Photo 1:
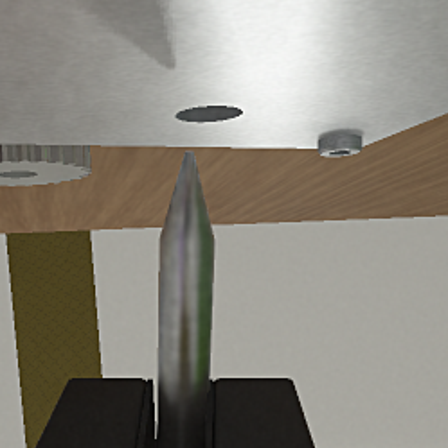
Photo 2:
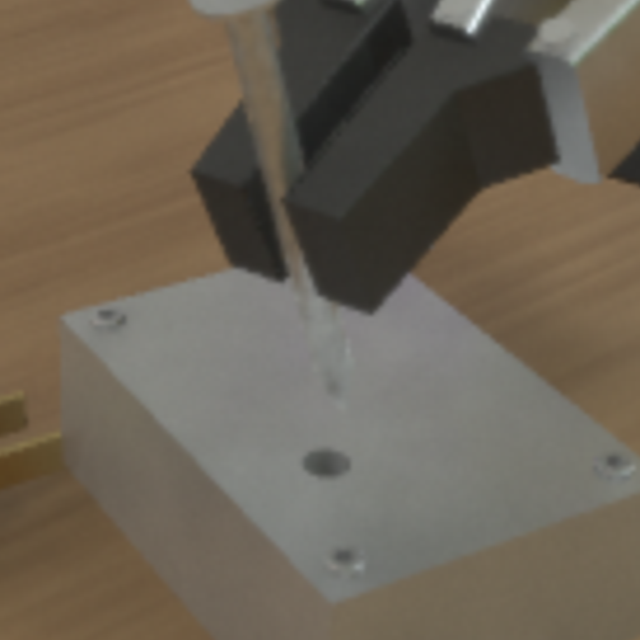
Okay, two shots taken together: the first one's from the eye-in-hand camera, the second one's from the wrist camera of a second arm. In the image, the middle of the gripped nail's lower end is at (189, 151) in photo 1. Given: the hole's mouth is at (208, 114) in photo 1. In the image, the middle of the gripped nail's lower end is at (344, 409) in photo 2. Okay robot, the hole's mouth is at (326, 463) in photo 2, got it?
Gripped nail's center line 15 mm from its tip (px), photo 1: (185, 309)
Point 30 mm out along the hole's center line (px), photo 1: (226, 412)
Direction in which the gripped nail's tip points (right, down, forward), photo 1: [0.04, -0.92, -0.40]
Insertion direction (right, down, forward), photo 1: [-0.06, -0.99, -0.14]
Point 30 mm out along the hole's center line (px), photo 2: (336, 273)
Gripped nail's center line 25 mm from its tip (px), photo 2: (308, 270)
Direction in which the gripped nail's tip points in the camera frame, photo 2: [0.20, 0.77, 0.60]
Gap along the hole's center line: 5 mm
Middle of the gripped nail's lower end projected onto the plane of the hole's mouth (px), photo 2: (342, 437)
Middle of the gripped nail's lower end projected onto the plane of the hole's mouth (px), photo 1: (186, 99)

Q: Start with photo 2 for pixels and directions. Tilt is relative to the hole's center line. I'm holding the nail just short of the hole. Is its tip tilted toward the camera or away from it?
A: Away from the camera.

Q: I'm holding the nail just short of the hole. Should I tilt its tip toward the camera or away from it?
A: Toward the camera.

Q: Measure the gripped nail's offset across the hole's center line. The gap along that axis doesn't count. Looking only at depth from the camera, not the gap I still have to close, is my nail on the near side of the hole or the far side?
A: It's on the far side.

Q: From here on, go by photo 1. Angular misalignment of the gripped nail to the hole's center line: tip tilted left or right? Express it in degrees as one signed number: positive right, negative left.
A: 5

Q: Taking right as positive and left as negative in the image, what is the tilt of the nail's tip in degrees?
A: 5°
